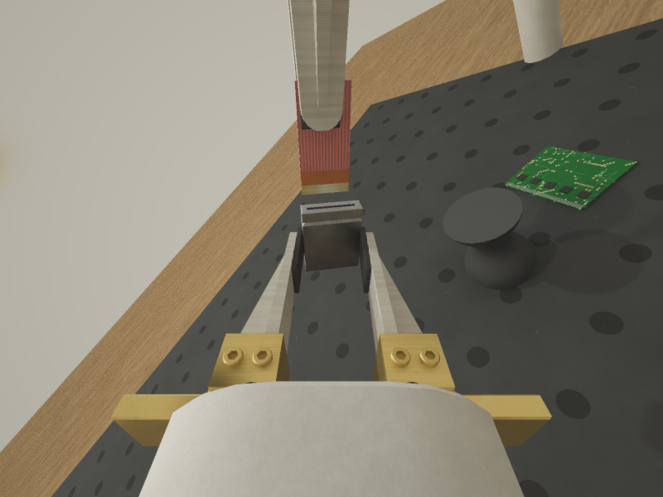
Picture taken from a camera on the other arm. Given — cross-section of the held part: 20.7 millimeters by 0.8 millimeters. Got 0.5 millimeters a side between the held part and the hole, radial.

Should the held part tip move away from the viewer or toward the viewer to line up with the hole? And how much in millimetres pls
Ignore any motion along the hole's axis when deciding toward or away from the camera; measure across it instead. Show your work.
Leading end at (325, 192), hole at (331, 206)
Gap along the axis ≈ 5.5 mm
Pushed straight in, it lands at (325, 203)
Its miss has a component of 2.7 px away from the viewer
Scale that way ≈ 1.15 px/mm
Offset = 2.7 / 1.15 = 2.3 mm
Answer: 2.3 mm toward

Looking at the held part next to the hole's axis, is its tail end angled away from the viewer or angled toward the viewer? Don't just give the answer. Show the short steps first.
If it were straight, the held part would be seen about 62° from end-on
It's seen about 67° from end-on
Its tail end leans 67 - 62 = 5° away from the viewer, so its leading end points toward the viewer
Answer: Away

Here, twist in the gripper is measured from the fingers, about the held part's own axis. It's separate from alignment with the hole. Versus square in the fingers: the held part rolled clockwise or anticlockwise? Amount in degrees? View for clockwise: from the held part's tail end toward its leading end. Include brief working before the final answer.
Across its leading end, its midline runs from (301, 194) to (347, 190)
Square in the fingers, that would run from (301, 194) to (347, 190)
So it's rolled about 0°
Answer: 0°

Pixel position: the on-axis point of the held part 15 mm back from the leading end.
(324, 158)

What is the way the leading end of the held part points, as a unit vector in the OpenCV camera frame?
[0.00, 0.83, 0.55]

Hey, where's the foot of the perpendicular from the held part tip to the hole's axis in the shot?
(331, 195)
